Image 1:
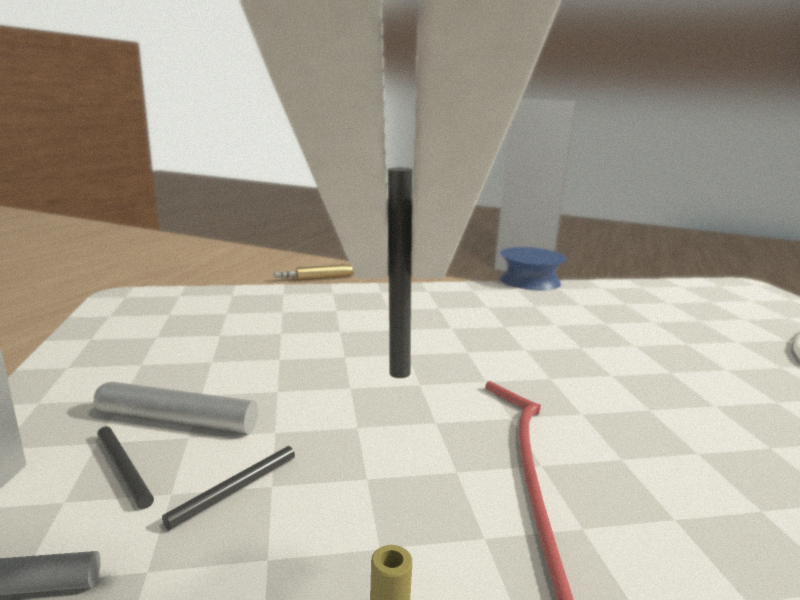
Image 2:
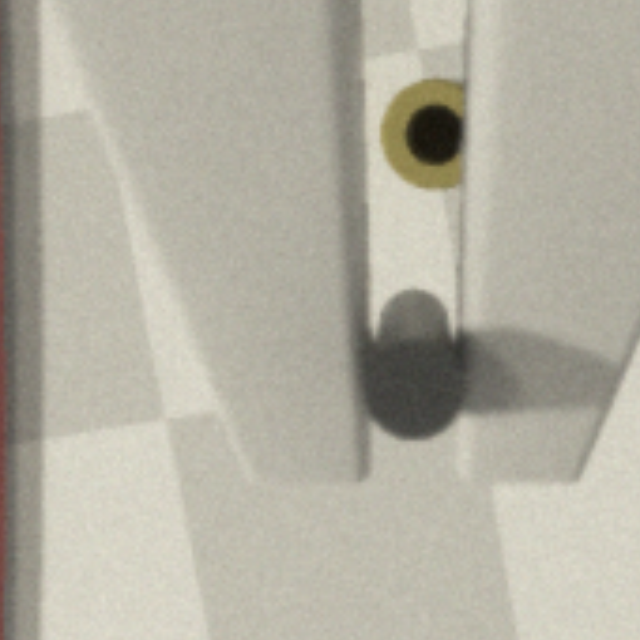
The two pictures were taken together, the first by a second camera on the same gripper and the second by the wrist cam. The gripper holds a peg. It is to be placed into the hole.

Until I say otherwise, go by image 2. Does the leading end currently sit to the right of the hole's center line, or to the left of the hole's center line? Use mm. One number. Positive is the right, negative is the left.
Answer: 0
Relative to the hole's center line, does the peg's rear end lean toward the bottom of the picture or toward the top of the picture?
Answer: up
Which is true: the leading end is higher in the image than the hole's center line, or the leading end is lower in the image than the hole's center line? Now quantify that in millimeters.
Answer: 11 mm lower
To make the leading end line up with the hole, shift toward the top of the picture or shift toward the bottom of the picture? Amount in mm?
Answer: 11 mm up
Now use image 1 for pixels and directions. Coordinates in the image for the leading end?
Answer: (399, 373)
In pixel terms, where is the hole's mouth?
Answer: (392, 558)
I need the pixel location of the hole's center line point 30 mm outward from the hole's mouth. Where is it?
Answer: (397, 438)
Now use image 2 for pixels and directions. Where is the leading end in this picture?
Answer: (414, 324)
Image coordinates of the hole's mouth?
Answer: (435, 134)
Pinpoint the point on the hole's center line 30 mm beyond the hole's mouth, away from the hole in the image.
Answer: (420, 139)
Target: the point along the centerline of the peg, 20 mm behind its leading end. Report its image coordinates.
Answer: (414, 350)
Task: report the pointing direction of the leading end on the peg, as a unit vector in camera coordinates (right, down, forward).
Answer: [0.00, -0.18, 0.98]
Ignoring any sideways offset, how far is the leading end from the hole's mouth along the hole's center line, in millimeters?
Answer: 38 mm
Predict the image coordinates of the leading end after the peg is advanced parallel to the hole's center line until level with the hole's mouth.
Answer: (433, 278)
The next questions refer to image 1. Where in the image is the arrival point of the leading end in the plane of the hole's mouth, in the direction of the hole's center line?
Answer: (393, 520)
